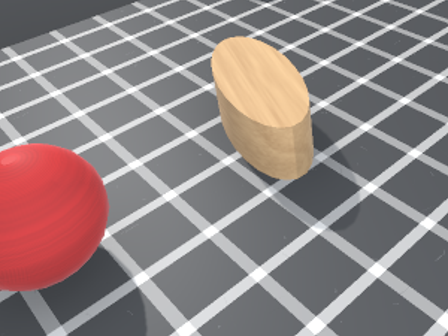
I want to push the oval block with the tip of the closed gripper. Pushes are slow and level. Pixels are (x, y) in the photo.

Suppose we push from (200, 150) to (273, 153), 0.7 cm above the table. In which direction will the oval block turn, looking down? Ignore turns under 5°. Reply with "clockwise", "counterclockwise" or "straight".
counterclockwise
